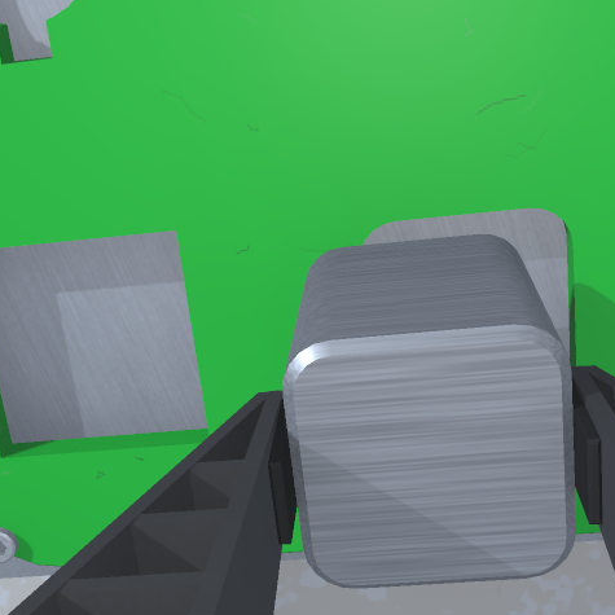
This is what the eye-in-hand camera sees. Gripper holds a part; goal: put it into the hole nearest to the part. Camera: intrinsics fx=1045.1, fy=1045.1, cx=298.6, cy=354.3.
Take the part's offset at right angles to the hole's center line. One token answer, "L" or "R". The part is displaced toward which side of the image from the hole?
L
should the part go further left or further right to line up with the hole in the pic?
further right
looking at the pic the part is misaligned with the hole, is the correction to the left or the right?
to the right
